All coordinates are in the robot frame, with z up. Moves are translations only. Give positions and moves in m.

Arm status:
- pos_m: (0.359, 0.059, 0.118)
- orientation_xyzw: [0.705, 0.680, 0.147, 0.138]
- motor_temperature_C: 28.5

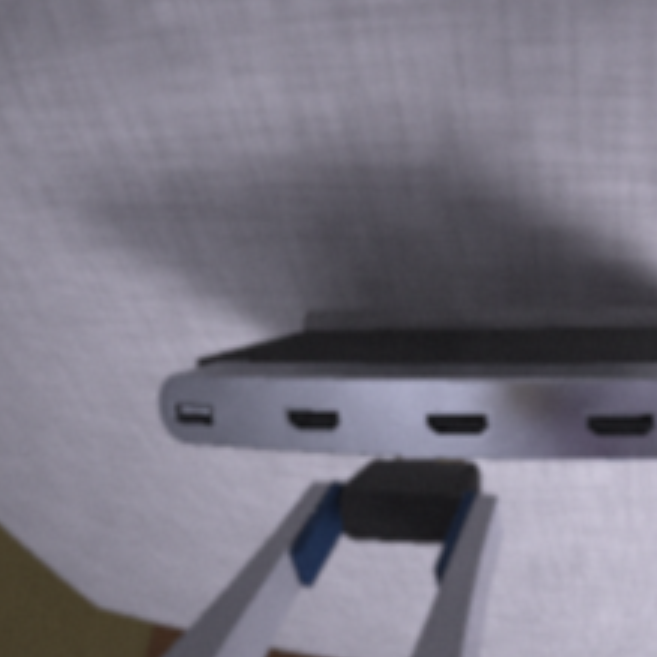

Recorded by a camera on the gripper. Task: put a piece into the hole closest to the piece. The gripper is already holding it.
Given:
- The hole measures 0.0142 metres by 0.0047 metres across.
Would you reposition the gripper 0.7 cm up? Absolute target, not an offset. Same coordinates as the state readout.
(0.359, 0.059, 0.125)
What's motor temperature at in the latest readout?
28.5 C
